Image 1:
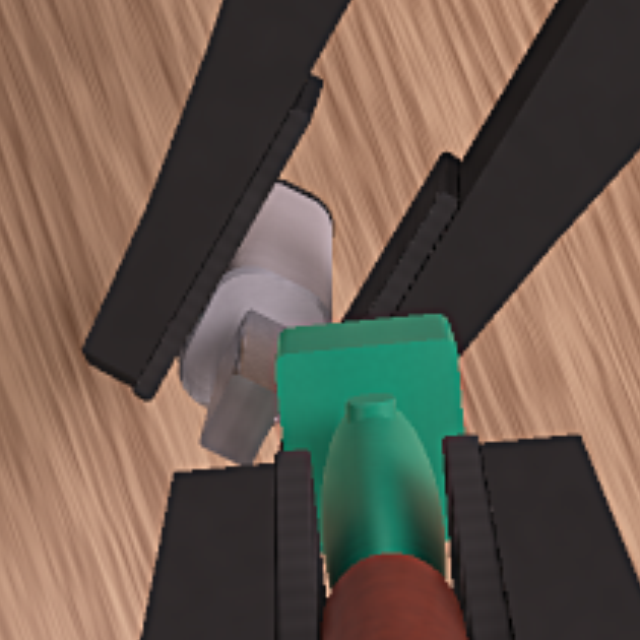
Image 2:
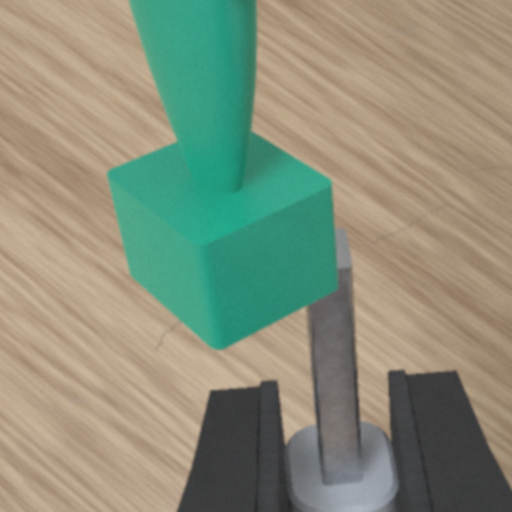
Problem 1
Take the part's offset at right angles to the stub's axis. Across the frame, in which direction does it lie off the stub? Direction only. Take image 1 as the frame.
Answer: right
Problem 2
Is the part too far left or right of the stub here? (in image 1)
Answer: right
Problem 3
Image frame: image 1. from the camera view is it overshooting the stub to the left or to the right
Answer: to the right
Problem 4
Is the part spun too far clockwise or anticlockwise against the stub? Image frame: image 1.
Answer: anticlockwise
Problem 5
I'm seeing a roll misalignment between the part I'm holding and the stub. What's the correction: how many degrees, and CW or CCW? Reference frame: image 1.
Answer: 33° CW
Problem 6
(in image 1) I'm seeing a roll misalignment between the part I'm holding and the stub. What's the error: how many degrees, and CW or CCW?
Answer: 33° CCW
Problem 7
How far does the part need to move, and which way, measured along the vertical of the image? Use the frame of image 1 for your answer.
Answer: 0.8 mm toward the bottom
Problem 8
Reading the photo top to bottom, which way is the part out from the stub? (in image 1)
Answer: Toward the top
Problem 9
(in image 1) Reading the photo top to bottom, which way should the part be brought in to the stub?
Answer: Toward the bottom
